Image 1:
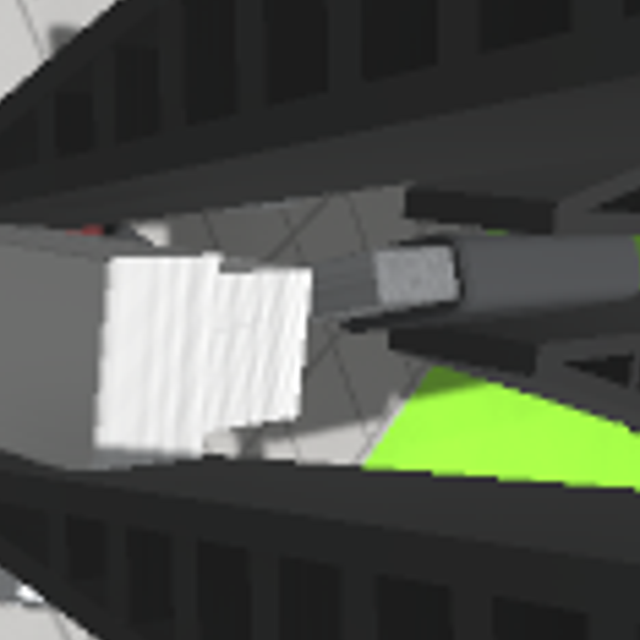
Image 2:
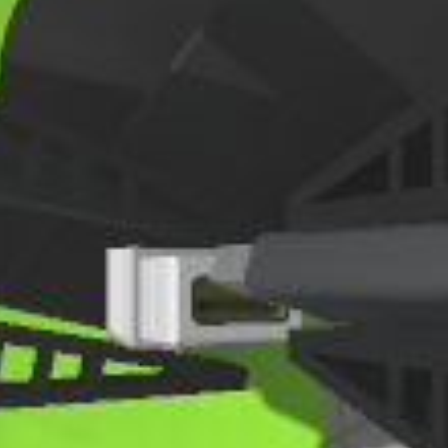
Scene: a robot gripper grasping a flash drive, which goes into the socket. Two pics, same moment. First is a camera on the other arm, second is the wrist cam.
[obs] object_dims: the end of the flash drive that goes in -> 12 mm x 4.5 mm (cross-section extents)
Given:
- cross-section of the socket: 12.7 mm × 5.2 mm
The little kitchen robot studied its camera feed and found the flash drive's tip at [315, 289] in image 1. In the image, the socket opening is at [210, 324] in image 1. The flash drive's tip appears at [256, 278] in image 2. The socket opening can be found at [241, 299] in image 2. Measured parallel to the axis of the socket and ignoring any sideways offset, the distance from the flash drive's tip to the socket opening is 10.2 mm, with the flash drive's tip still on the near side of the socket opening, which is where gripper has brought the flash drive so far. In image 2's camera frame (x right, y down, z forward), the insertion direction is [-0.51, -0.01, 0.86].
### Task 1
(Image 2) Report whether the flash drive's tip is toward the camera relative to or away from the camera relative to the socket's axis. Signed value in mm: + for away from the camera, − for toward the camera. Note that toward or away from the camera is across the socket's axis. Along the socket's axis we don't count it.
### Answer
-2.7
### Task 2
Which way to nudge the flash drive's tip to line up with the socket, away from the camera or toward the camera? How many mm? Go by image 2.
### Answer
Away, 2.7 mm
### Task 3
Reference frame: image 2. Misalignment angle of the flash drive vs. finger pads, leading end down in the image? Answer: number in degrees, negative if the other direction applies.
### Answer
0
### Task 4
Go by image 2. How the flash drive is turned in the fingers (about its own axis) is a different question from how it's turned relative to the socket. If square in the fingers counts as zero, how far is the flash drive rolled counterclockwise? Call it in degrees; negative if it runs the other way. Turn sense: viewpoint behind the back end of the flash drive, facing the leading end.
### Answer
-18
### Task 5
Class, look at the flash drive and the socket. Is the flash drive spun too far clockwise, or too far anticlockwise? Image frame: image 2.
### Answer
clockwise
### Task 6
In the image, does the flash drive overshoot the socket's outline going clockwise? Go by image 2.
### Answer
Yes.
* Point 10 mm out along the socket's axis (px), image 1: [285, 317]
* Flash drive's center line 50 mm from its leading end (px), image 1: [587, 272]
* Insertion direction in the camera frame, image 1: [-0.72, 0.07, -0.69]
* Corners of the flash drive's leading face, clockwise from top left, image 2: [218, 245], [303, 276], [293, 310], [207, 281]
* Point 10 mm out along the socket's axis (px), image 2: [275, 301]
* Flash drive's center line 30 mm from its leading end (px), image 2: [386, 279]
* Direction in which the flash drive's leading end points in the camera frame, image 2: [-0.51, -0.01, 0.86]
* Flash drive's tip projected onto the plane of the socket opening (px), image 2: [223, 278]
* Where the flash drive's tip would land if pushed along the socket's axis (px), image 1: [239, 294]
